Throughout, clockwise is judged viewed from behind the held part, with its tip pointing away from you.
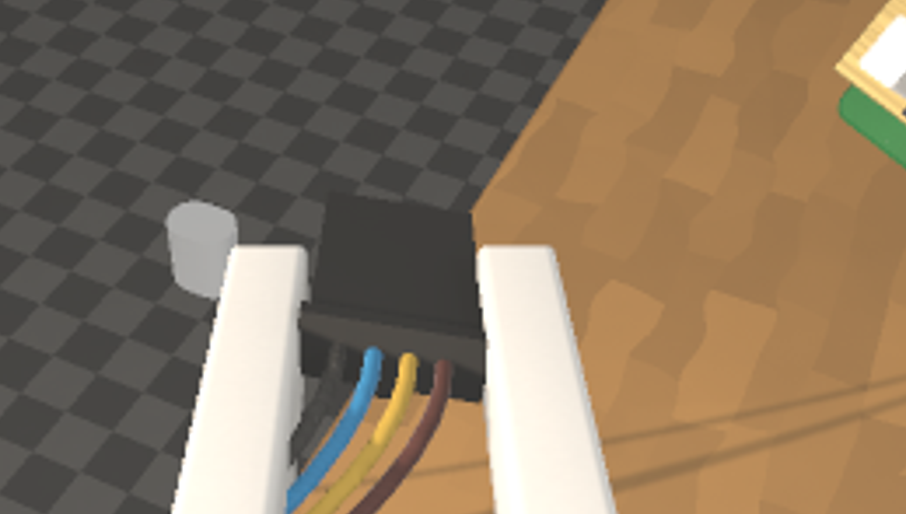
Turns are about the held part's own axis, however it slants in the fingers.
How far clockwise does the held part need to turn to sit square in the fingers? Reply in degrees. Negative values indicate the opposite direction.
-10
